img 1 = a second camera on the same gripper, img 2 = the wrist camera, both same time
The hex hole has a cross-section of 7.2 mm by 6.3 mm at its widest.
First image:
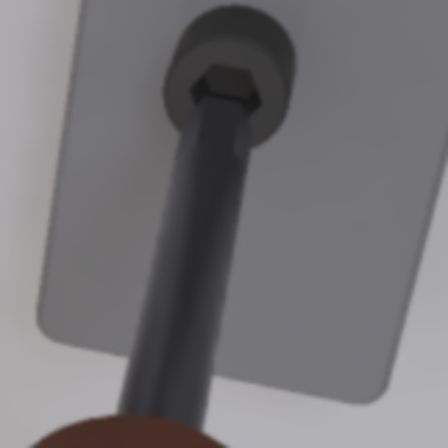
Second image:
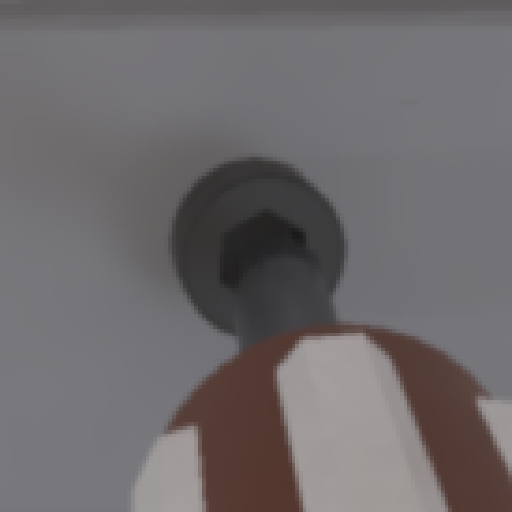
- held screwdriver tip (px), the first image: [219, 124]
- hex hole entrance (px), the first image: [225, 96]
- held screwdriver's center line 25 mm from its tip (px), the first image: [191, 263]
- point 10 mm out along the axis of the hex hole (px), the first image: [214, 137]
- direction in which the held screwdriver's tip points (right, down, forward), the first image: [0.19, -0.56, 0.81]
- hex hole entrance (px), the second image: [263, 258]
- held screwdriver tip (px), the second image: [274, 275]
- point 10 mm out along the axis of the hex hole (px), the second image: [280, 281]
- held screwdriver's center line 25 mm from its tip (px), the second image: [293, 354]
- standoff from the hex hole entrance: 6.9 mm
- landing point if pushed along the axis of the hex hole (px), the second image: [263, 259]
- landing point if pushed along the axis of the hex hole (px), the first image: [226, 96]
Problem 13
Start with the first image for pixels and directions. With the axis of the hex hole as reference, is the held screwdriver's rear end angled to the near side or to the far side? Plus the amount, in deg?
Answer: 4.1° to the far side
